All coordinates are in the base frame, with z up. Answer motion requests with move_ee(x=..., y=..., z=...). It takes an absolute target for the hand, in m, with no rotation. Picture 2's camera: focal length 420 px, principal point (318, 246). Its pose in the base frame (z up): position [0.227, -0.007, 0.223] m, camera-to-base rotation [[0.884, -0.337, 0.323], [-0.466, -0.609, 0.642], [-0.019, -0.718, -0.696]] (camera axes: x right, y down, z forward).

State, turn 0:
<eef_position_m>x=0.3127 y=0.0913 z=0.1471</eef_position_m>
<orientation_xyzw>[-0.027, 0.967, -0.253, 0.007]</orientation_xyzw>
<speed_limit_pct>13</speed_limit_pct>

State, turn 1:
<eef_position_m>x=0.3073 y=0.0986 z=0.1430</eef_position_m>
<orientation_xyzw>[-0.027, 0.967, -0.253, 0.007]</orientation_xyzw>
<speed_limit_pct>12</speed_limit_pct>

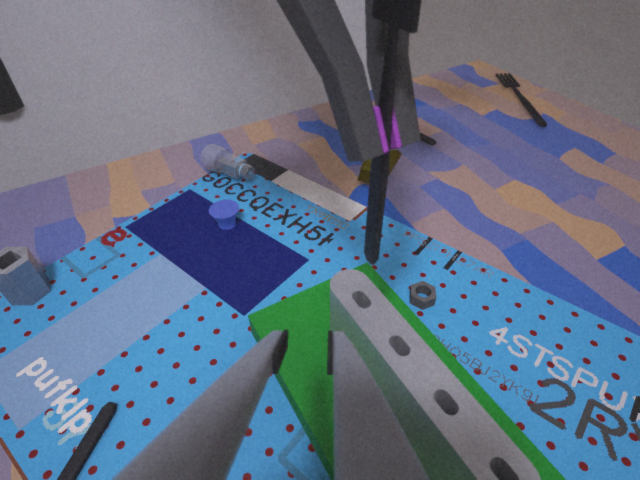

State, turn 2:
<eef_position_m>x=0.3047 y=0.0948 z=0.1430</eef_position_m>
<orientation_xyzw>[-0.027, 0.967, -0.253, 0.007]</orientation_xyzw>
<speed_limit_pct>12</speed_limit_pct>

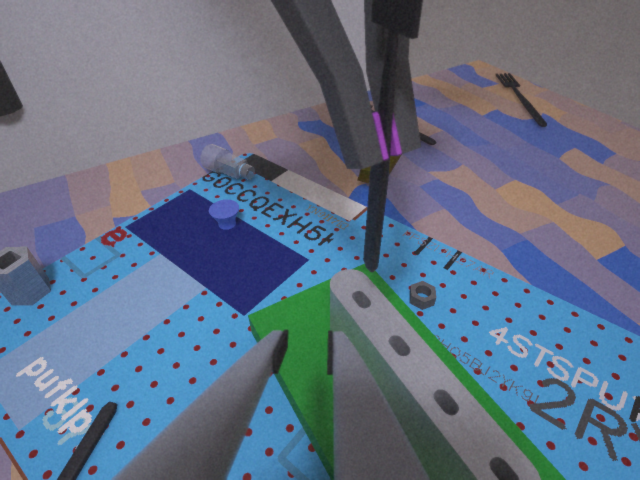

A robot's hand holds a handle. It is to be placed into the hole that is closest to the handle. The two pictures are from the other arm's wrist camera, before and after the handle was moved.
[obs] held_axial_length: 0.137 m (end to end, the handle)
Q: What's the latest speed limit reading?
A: 12%

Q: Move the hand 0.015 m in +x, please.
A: move_ee(x=0.3197, y=0.0948, z=0.1430)
